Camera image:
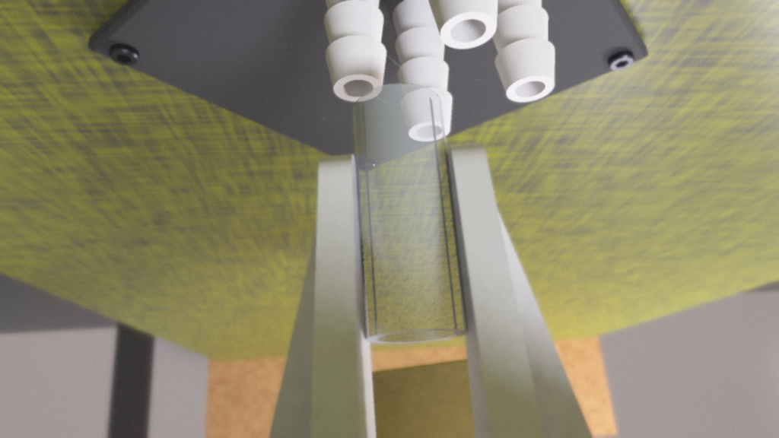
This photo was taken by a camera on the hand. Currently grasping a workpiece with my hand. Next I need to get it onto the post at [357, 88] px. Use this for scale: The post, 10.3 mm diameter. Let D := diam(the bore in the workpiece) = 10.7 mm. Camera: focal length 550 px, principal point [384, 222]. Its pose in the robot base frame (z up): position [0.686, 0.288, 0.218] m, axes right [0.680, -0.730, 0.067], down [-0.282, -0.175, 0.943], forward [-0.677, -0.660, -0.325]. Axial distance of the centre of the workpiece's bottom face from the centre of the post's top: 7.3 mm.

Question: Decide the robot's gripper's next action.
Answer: Shift the workpiece 6.0 mm to the left and 5.4 mm further from the camera. Then slide it straight on.

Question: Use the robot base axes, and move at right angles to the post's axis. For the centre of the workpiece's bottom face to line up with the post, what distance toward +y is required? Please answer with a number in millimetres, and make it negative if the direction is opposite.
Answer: 0.5

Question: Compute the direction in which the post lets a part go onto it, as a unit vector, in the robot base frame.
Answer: [0.00, 0.00, -1.00]

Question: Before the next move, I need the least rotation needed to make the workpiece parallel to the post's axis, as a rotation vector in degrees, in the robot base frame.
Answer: [0, 0, 0]

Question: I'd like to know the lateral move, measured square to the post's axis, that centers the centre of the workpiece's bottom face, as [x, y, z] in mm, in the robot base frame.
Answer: [-8.1, 0.5, 0.0]

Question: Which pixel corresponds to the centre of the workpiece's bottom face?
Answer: [397, 107]

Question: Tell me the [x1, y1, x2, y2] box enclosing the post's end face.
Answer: [333, 74, 382, 101]

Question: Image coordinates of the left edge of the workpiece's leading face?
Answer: [352, 110]

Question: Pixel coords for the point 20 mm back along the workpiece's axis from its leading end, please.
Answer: [407, 231]

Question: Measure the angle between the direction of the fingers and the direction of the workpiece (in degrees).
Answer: 2

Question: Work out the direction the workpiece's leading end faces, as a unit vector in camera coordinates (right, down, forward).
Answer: [-0.07, -0.94, 0.33]

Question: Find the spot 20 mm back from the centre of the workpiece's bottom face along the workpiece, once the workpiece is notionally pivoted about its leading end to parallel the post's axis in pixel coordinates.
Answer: [407, 231]

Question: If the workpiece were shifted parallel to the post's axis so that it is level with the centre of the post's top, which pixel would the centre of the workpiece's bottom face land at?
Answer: [393, 66]
